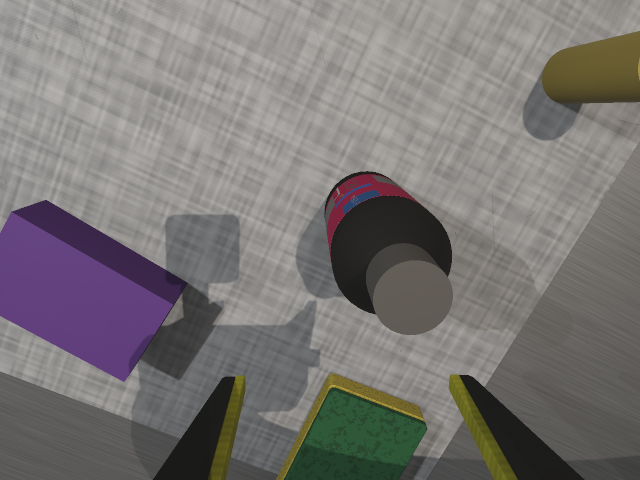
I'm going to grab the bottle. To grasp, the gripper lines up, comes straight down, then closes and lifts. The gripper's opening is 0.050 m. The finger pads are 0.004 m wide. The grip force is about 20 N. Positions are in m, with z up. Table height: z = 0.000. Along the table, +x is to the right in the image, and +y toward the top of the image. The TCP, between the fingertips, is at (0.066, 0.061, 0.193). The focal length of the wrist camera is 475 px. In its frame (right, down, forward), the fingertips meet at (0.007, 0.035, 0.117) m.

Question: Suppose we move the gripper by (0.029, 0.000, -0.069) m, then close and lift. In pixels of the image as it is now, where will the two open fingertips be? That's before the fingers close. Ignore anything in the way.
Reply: (342, 281) and (471, 281)

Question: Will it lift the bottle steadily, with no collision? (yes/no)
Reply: yes
